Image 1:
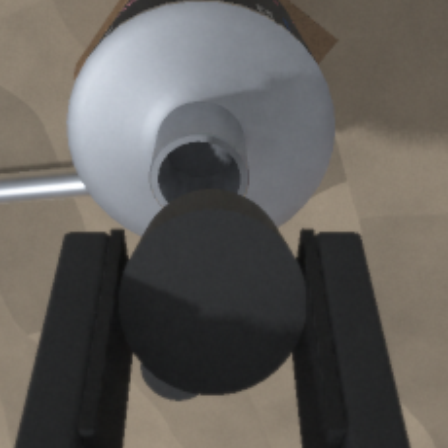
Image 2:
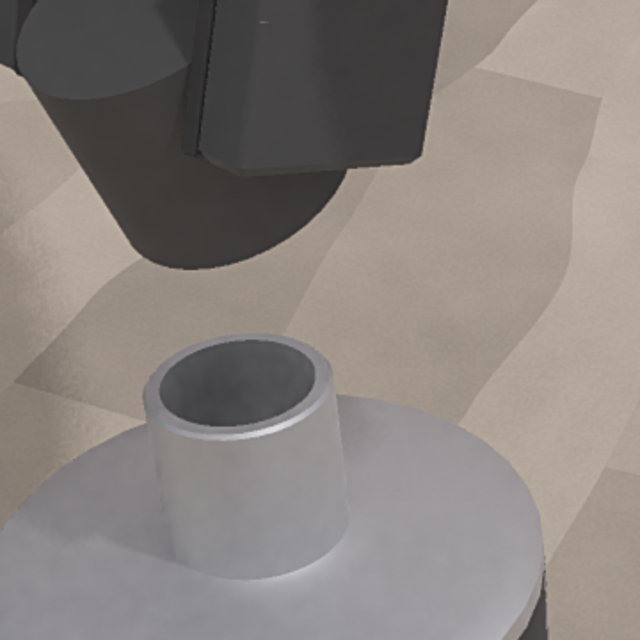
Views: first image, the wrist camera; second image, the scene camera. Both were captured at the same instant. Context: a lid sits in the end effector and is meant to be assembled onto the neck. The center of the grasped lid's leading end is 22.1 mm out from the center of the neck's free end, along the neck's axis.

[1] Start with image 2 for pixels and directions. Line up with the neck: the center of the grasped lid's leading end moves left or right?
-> left
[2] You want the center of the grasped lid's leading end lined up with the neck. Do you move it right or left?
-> left
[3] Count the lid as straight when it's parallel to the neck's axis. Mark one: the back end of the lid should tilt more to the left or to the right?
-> right
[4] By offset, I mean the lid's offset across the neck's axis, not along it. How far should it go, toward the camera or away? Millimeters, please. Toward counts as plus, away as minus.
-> +5.4 mm
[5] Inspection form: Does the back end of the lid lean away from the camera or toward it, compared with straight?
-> The back end leans 12° toward the camera.
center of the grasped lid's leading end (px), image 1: [211, 262]
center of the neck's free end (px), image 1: [199, 179]
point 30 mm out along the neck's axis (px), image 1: [195, 260]
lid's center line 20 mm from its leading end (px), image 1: [212, 294]
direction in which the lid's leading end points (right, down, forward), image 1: [-0.01, -0.03, 1.00]
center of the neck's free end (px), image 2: [237, 381]
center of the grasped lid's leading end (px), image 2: [237, 179]
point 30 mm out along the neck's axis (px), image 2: [200, 137]
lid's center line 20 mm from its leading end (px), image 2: [157, 37]
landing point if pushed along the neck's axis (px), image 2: [261, 352]
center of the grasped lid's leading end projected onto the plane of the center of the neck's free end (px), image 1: [211, 203]
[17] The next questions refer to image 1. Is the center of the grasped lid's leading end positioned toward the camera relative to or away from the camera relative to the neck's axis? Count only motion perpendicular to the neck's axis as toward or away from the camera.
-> away
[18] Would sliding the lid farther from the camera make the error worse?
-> Yes
